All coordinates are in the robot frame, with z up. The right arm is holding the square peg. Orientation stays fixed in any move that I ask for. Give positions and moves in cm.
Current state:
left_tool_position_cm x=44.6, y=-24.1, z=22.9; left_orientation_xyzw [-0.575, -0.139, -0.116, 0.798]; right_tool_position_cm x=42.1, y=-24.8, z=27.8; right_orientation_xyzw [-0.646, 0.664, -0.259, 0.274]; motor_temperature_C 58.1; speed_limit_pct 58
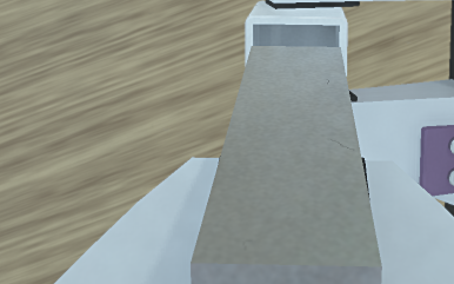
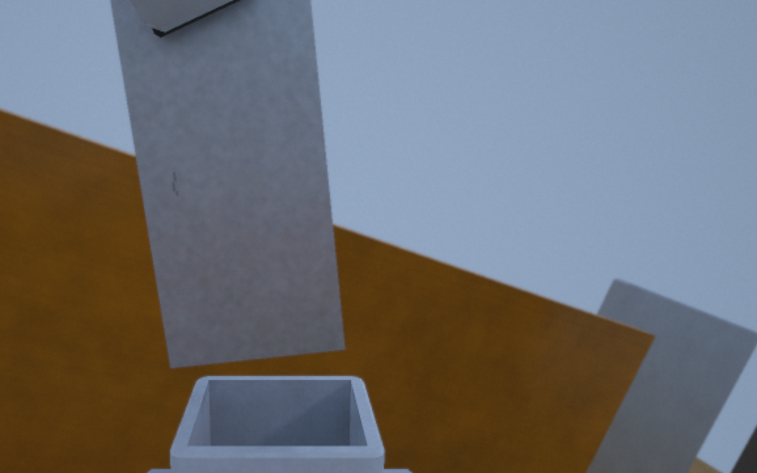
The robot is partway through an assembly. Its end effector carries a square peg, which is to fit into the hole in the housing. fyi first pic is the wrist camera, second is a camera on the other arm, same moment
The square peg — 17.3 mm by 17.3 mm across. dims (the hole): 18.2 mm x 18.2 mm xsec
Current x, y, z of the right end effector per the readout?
x=42.1, y=-24.8, z=27.8
